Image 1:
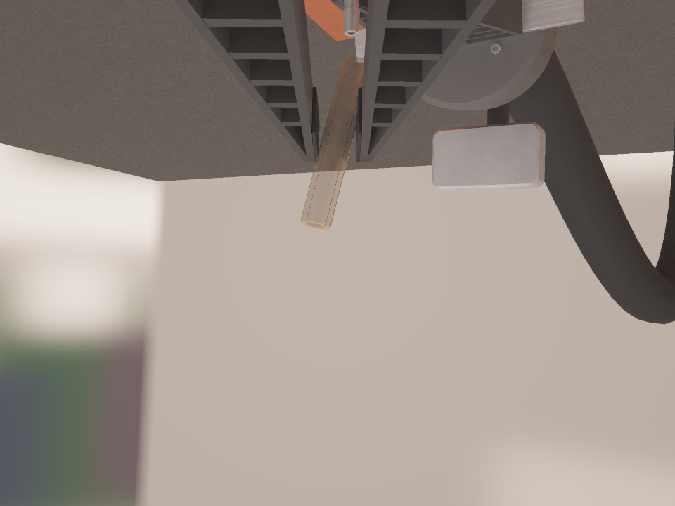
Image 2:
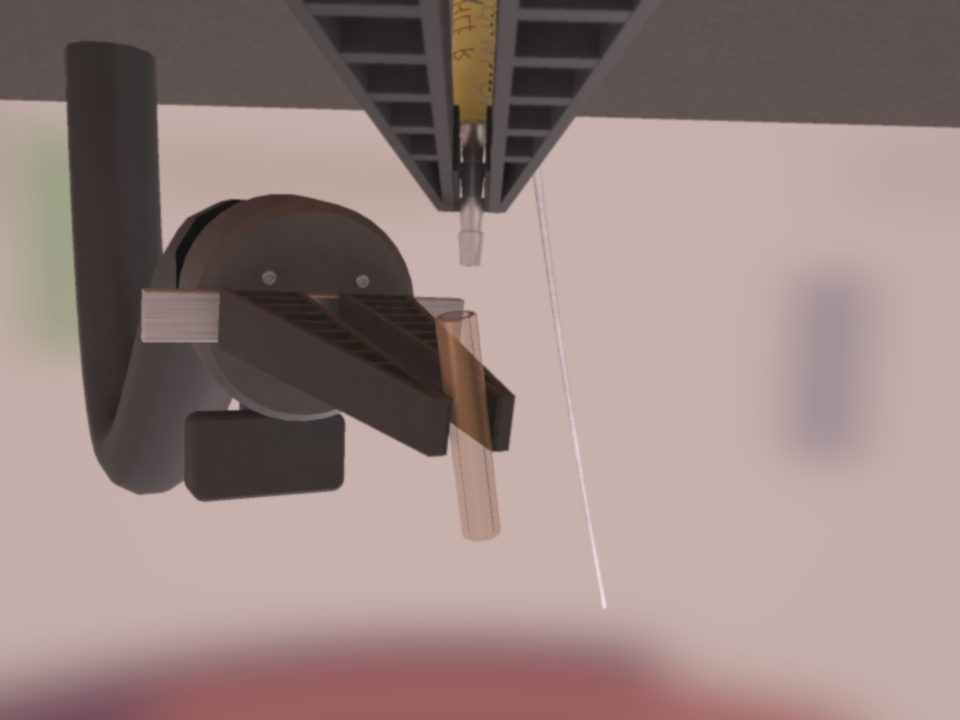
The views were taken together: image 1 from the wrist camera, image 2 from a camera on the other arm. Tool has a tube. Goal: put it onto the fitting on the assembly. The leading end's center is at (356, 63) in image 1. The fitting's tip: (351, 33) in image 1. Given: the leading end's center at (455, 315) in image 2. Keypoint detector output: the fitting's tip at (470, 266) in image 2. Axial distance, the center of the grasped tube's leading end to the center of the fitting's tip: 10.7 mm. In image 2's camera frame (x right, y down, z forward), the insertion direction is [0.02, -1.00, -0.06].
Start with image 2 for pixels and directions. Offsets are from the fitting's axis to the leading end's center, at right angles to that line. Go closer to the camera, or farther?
Closer.

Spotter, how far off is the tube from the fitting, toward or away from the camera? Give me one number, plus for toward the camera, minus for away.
-2 mm

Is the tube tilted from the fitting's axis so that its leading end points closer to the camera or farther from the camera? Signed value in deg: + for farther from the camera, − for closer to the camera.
-13.6

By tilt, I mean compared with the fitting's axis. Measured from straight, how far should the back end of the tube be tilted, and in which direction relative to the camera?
13.6°, toward the camera

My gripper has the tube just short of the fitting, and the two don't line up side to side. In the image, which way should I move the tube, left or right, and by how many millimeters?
Right, 3 mm

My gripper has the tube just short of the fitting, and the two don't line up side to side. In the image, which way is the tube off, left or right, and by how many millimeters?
Left, 3 mm

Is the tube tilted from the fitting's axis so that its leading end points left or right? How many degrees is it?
7.6° left

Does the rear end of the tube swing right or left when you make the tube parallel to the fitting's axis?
Left
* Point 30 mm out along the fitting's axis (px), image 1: (350, 127)
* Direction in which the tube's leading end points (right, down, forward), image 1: [0.24, -0.96, 0.16]
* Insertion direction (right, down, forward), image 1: [0.01, -1.00, 0.01]
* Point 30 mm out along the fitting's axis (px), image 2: (467, 404)
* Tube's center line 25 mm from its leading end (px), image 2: (468, 421)
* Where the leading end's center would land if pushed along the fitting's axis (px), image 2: (456, 266)
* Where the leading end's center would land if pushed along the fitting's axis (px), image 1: (357, 29)
